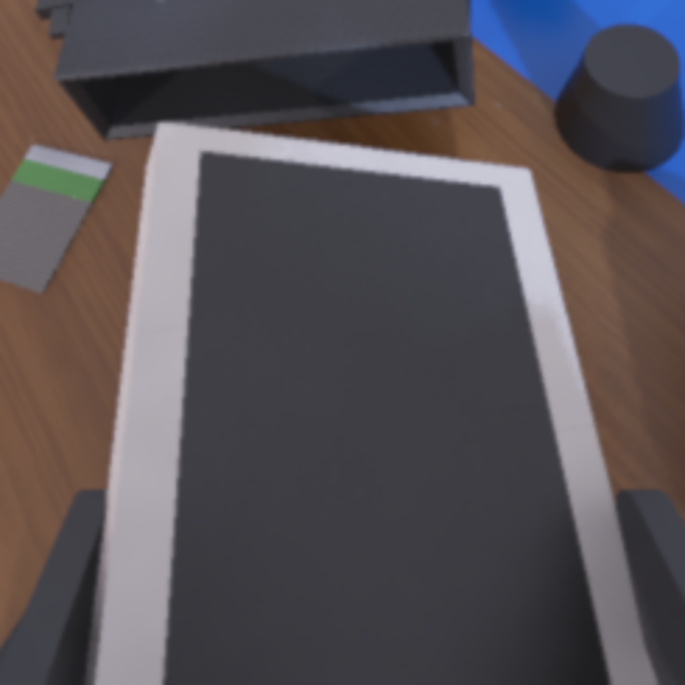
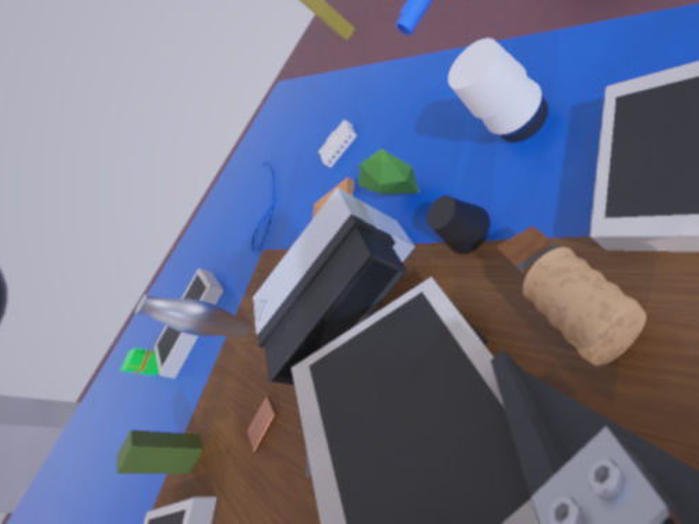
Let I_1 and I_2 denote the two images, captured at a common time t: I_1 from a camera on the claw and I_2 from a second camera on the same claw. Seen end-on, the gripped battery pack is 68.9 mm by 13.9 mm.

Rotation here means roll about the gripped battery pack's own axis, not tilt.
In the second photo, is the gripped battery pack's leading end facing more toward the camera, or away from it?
Away

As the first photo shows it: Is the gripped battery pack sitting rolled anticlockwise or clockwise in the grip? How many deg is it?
Clockwise, 17 deg

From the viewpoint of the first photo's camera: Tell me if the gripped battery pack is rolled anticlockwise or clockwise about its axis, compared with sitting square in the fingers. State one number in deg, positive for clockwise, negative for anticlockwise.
17
